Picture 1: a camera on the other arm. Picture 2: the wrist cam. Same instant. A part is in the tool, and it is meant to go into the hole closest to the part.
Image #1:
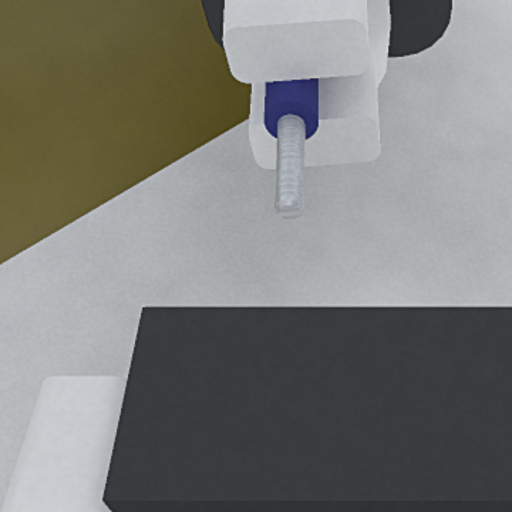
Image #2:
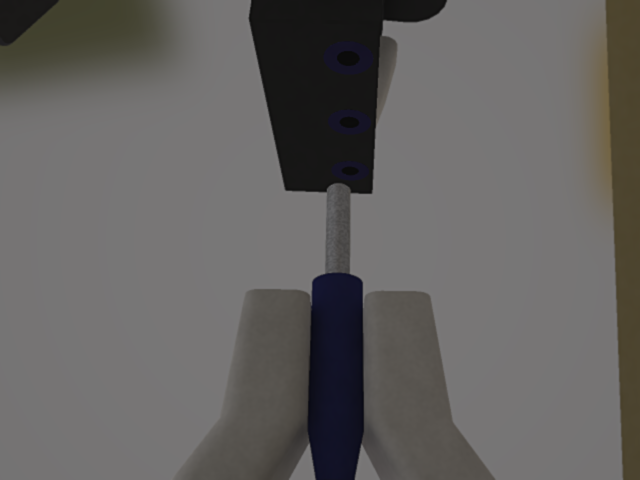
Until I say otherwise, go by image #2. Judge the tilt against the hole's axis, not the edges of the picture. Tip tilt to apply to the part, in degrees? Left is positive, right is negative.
-3°

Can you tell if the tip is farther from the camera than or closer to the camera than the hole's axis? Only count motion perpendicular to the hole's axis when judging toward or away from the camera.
Farther

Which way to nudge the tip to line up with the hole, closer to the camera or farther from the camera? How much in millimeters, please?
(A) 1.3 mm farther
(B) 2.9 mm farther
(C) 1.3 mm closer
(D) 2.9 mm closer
C

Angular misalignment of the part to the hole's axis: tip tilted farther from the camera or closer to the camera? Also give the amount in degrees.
Farther, 5 deg

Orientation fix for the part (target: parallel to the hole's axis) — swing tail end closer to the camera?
No
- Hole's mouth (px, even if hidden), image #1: (259, 383)
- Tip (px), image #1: (289, 212)
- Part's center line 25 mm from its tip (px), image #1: (292, 90)
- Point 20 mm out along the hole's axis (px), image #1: (275, 252)
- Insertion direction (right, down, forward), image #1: [0.00, 0.85, -0.53]
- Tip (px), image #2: (338, 187)
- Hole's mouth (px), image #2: (348, 58)
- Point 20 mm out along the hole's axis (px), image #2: (342, 150)
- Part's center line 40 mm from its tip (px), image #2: (335, 425)
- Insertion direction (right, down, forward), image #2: [0.07, -0.91, 0.40]
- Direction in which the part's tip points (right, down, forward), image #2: [0.02, -0.88, 0.48]
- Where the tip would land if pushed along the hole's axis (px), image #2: (346, 63)
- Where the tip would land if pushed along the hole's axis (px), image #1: (270, 382)

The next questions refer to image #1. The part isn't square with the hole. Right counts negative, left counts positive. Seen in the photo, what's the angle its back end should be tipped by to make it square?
-4°

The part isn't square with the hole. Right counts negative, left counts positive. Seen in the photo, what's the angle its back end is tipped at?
4°

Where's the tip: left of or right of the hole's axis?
Right

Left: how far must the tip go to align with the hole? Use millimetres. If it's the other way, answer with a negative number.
1.2
